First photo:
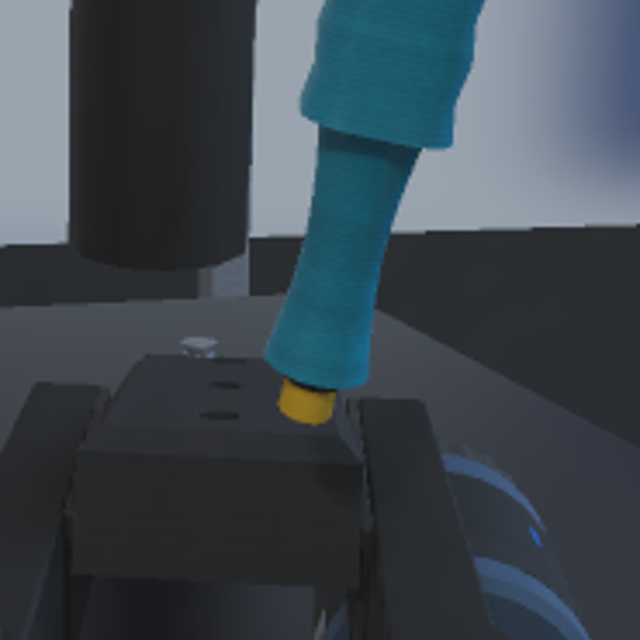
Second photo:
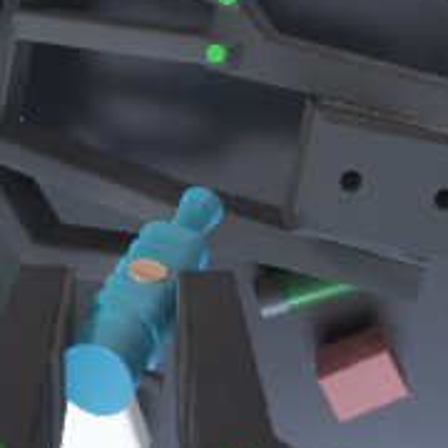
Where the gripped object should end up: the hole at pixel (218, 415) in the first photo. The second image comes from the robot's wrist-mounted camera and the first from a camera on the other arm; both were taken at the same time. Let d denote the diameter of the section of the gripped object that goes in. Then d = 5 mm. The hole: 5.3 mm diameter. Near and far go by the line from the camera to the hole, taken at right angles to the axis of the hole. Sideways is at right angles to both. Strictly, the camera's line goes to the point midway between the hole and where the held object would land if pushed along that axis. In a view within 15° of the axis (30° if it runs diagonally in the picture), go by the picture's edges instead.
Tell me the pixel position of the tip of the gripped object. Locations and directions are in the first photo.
[304, 411]
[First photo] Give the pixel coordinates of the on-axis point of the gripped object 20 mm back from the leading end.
[351, 212]
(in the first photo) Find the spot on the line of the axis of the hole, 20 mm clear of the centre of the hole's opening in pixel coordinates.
[225, 245]
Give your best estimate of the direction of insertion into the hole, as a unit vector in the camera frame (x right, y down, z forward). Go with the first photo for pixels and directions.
[-0.04, 1.00, -0.05]
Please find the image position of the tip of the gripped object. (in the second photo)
[206, 198]
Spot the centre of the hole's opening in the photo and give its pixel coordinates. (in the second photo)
[351, 181]
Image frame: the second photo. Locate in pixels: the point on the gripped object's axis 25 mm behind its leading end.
[176, 246]
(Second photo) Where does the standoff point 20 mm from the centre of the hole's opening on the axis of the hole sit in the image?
[369, 207]
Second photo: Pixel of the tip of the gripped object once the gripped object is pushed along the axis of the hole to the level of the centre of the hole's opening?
[205, 189]
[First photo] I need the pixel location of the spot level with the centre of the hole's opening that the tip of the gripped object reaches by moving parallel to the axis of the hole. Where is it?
[301, 485]
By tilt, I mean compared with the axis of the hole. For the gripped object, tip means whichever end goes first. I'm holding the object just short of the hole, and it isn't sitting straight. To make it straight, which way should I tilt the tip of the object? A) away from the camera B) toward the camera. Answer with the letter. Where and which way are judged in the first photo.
B
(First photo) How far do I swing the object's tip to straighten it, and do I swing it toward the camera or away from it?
16°, toward the camera
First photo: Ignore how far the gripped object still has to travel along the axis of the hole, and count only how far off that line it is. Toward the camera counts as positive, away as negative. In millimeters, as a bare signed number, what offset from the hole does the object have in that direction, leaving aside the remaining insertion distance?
33
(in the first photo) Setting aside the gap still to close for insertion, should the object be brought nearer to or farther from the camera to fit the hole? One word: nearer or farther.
farther
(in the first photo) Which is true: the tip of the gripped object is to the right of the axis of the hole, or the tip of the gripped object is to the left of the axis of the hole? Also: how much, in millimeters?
9 mm right
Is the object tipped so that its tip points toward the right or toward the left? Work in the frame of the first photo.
Its tip points toward the left.
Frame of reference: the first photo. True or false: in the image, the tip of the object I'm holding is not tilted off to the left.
False
